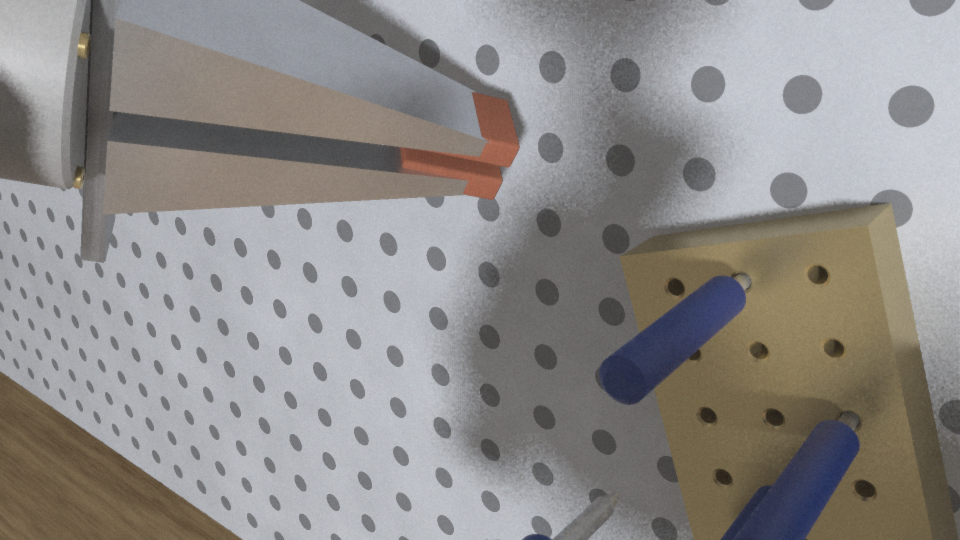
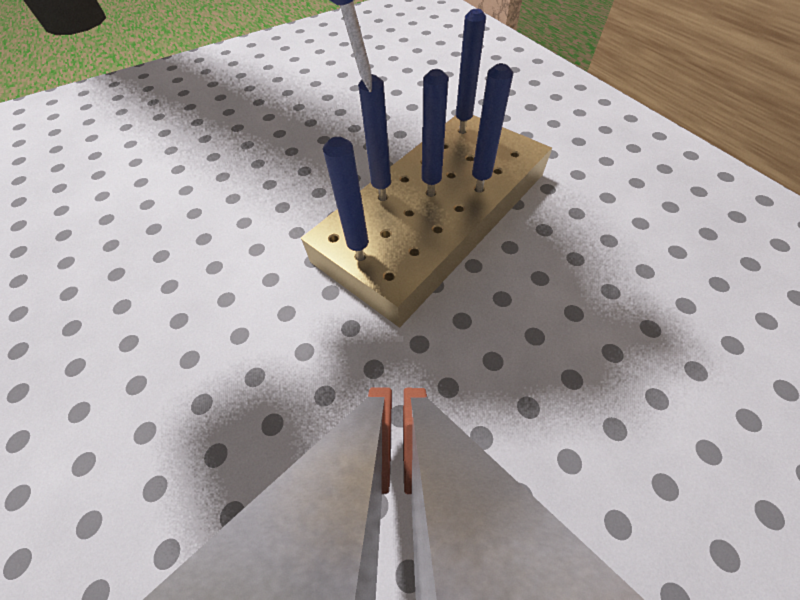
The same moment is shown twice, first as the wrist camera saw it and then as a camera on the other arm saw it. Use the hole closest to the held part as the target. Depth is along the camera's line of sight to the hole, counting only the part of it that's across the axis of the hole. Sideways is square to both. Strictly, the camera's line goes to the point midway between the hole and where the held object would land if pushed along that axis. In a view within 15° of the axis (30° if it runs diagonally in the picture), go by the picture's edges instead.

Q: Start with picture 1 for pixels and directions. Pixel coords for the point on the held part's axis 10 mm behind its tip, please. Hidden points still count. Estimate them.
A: (591, 519)

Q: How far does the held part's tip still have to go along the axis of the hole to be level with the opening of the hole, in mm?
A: 63 mm

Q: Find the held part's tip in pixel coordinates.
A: (617, 493)

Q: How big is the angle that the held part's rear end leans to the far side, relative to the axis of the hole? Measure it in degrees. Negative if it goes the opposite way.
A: -9

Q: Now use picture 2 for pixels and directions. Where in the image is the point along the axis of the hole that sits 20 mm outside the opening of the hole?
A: (382, 199)

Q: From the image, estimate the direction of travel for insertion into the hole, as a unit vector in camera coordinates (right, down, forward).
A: [0.04, 0.53, 0.85]

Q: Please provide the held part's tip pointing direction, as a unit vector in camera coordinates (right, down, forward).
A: [0.20, 0.51, 0.84]

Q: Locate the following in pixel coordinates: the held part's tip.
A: (370, 91)

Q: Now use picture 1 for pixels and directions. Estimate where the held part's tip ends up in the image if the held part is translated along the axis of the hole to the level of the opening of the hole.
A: (757, 351)

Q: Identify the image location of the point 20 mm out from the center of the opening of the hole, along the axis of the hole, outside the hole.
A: (721, 388)

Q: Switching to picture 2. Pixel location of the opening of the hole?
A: (385, 233)

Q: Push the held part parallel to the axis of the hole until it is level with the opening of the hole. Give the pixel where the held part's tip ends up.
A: (385, 233)

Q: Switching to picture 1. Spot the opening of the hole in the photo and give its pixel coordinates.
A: (757, 351)

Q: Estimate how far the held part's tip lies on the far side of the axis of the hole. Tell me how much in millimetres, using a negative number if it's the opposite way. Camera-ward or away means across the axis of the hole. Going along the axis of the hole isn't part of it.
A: 0

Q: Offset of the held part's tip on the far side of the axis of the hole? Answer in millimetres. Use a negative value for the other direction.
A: 0

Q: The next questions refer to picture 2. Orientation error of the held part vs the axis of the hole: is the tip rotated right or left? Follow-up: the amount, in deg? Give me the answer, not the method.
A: right, 9 degrees

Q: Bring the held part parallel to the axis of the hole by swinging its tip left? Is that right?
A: yes
